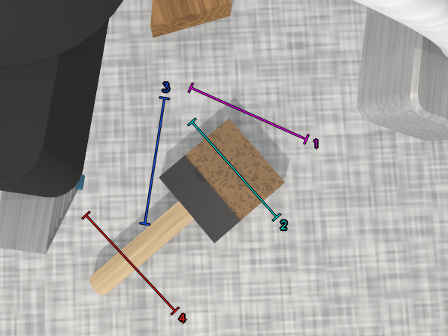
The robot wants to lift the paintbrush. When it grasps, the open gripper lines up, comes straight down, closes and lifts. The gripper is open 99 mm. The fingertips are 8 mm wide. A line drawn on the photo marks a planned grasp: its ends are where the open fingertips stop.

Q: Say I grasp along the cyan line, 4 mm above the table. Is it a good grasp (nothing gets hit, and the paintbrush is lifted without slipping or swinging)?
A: Yes
